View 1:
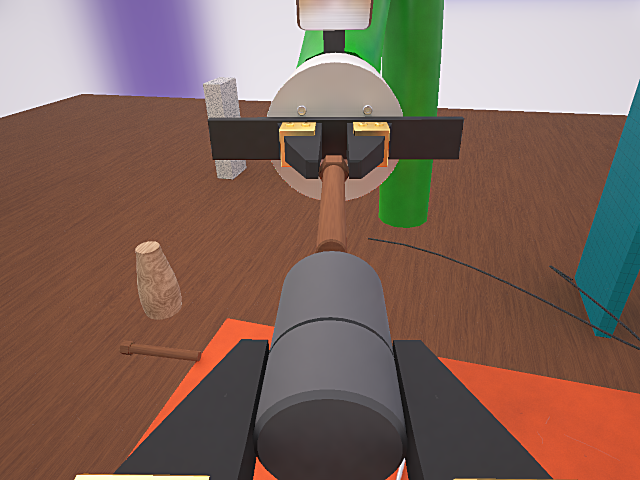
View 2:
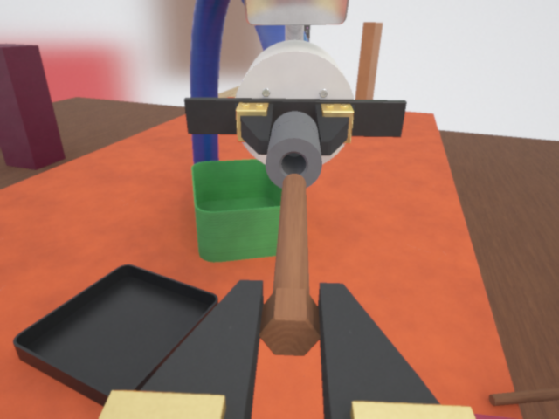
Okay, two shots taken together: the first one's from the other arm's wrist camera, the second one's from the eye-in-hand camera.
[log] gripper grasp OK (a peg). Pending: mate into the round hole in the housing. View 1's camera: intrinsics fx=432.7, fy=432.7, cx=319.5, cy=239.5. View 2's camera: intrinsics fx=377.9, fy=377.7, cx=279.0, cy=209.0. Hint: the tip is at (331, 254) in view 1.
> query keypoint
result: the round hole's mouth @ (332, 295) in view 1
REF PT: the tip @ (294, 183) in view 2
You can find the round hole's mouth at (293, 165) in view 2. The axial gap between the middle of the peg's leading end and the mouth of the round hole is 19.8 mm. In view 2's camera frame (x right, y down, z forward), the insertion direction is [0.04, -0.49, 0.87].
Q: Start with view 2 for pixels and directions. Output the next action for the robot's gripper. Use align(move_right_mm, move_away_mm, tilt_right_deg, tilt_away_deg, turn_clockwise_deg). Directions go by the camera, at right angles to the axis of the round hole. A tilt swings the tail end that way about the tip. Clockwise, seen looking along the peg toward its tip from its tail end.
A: align(-0.5, 0.6, 0, 0, 0)
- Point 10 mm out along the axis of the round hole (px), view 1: (332, 273)
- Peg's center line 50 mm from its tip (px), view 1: (333, 190)
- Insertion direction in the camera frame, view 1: [-0.04, 0.46, -0.89]
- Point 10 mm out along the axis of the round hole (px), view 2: (293, 174)
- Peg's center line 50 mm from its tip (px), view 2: (292, 261)
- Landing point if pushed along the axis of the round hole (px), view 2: (294, 164)
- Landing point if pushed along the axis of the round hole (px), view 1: (330, 293)
